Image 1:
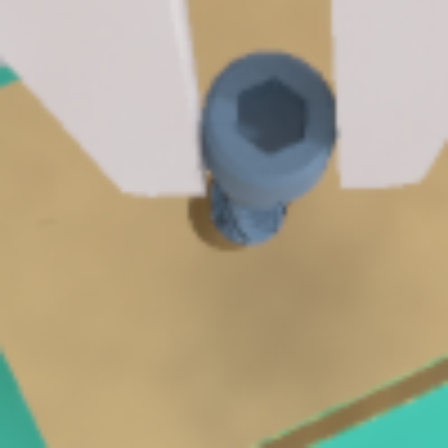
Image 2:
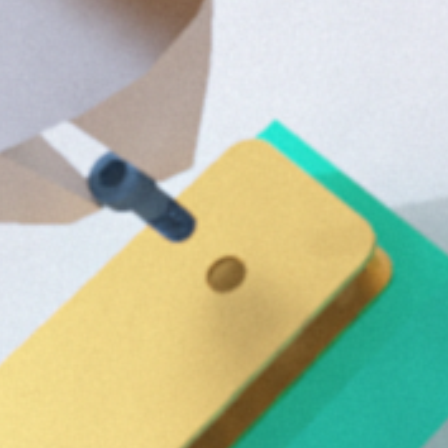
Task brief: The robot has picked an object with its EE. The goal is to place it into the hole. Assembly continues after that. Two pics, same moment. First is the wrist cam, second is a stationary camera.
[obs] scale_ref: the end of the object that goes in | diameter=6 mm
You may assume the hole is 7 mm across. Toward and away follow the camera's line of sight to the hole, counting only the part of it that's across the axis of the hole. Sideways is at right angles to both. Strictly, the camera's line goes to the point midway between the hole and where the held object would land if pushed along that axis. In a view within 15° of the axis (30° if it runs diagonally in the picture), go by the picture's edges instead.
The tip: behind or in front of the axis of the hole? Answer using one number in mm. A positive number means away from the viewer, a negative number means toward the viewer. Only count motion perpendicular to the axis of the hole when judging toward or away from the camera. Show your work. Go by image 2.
Image 2: tip at (180, 227), hole at (226, 274)
Image 1: tip at (247, 209), hole at (230, 209)
Let g be the gap along the axis, d the offset away from image 2's camera, and s the offset to the right in image 2
s ≈ -1.1 mm
In image 2 it looks 10.8 mm out along the axis: 0.51 g + 0.86 d = 10.8
In image 1 it looks -0.3 mm out along the axis: 0.26 g - 0.96 d - 0.05 s = -0.3
Solving: g = 14.1 mm, d = 4.2 mm
Answer: 4.2

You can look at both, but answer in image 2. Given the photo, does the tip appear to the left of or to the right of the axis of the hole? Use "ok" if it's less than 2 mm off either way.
ok

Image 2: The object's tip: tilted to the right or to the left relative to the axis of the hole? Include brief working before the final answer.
Tip at (180, 227)
20 mm back along its center line: (124, 182)
If it were straight, that would be at (138, 175)
The difference has a component of 15.9 px to the left
At about 6.64 px/mm, that's 15.9 / 6.64 = 2.4 mm
Its tail end leans asin(2.4 / 20) = 7° that way, so its tip points to the right
Answer: Right
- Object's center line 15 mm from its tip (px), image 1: (261, 153)
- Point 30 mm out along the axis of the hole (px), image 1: (203, 96)
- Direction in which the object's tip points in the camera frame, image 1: [-0.12, 0.03, 0.99]
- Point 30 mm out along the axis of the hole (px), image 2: (167, 199)
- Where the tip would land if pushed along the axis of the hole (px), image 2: (208, 261)
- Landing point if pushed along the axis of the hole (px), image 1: (256, 254)
